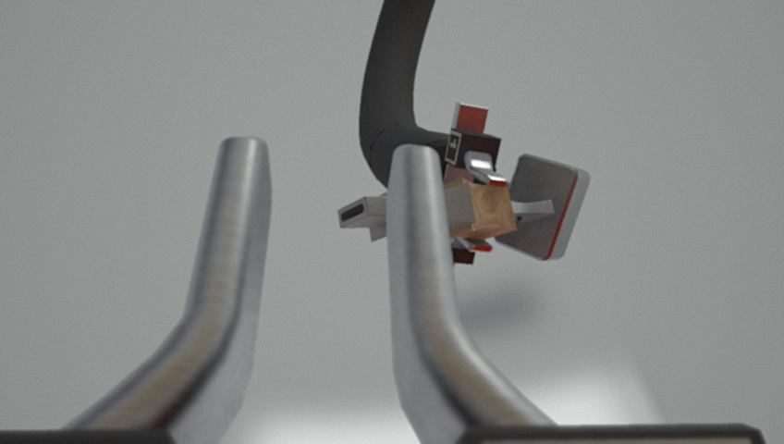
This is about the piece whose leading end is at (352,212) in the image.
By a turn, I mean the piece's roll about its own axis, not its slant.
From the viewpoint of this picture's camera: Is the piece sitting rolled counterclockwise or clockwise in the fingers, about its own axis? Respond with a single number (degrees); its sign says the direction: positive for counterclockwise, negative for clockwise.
31.7
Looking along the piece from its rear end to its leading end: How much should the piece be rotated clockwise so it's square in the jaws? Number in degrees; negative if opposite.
-31.7
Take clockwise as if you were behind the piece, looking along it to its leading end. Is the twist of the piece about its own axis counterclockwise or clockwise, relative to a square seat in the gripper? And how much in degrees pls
Clockwise, 31.7°
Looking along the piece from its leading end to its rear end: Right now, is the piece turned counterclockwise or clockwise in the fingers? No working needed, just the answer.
Counterclockwise
